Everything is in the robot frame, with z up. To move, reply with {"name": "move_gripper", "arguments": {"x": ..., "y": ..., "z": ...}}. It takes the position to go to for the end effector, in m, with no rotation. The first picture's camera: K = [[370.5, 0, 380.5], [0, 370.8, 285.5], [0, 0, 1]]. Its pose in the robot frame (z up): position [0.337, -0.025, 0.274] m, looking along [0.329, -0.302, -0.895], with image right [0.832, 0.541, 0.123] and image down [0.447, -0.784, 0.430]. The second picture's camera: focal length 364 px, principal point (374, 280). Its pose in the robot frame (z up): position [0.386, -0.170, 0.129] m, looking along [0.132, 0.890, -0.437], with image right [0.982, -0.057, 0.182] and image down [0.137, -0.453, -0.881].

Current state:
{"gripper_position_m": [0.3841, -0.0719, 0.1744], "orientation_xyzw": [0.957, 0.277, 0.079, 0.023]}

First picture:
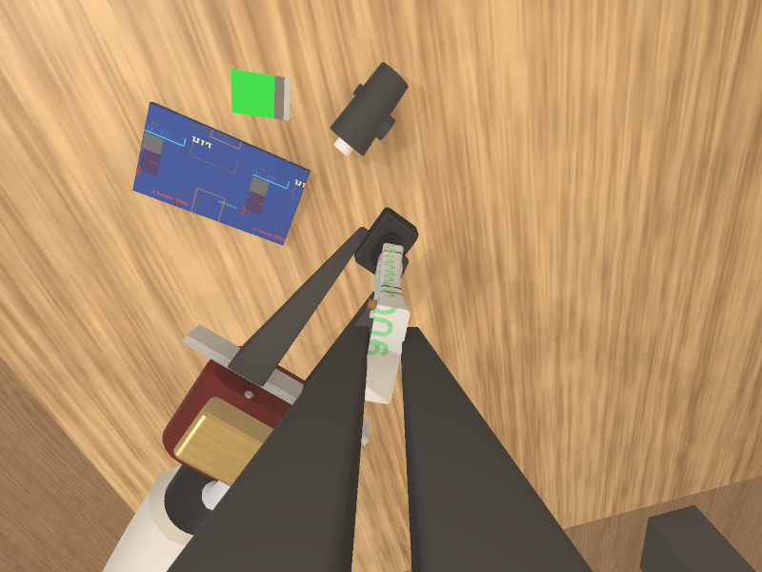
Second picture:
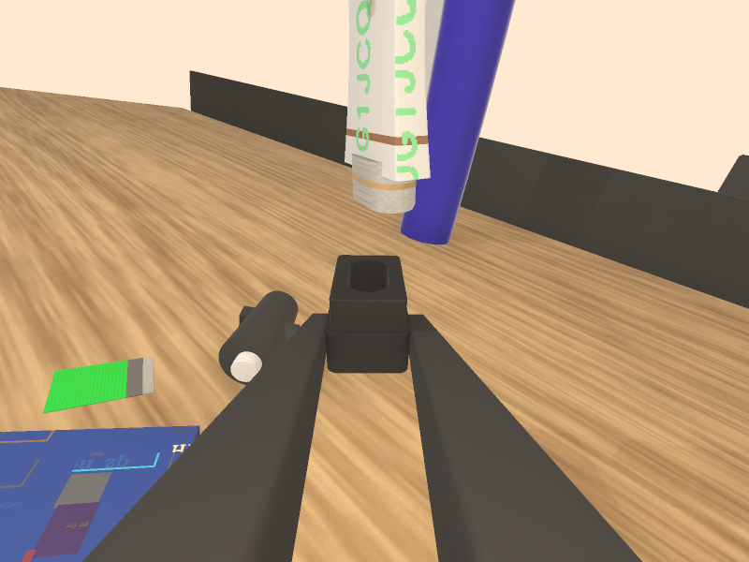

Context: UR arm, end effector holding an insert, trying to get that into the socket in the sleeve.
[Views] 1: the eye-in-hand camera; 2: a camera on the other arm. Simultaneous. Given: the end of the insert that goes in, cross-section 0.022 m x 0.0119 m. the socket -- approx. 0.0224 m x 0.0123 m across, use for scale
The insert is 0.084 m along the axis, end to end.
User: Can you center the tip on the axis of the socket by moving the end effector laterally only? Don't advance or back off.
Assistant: {"name": "move_gripper", "arguments": {"x": 0.3807, "y": -0.0688, "z": 0.1738}}
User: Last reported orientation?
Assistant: [0.957, 0.277, 0.079, 0.023]
